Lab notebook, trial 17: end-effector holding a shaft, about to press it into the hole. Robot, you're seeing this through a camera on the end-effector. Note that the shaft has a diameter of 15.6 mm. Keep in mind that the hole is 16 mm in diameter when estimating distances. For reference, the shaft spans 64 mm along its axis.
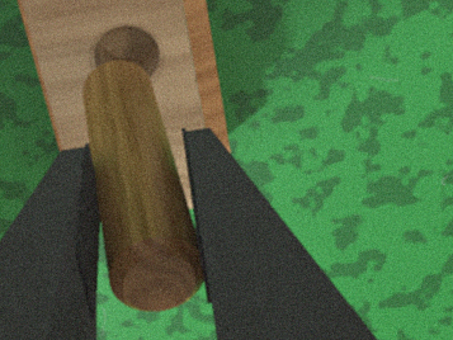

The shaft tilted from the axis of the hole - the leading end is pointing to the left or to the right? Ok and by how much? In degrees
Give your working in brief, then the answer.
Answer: Leading end at (116, 87)
50 mm back along its center line: (147, 227)
If it were straight, that would be at (110, 221)
The difference has a component of 37.7 px to the right
At about 5.86 px/mm, that's 37.7 / 5.86 = 6.4 mm
Its back end leans asin(6.4 / 50) = 7° that way, so its leading end points to the left
So: left, 7°
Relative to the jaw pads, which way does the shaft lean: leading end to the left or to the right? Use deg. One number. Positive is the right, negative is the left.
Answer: -6
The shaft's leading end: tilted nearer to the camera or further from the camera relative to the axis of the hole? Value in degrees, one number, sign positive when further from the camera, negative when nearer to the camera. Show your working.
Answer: Leading end at (116, 87)
50 mm back along its center line: (147, 227)
If it were straight, that would be at (110, 221)
The difference has a component of 6.1 px further from the camera
At about 4.73 px/mm, that's 6.1 / 4.73 = 1.3 mm
Its back end leans asin(1.3 / 50) = 1° that way, so its leading end points nearer to the camera
So: -1
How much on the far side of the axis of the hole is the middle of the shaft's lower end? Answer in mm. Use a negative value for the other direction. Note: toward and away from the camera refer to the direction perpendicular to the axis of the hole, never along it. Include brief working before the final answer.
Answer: Leading end at (116, 87), hole at (126, 58)
Gap along the axis ≈ 14.0 mm
Pushed straight in, it lands at (117, 60)
Its miss has a component of 2.3 px further from the camera
Scale that way ≈ 3.79 px/mm
Offset = 2.3 / 3.79 = 0.6 mm
So: 0.6
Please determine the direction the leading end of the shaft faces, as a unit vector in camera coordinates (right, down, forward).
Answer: [-0.10, -0.51, 0.86]
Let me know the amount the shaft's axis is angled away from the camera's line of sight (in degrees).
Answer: 30°
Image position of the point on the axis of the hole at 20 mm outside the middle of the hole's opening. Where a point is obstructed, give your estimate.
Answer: (125, 97)
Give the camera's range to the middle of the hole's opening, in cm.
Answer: 19.4 cm
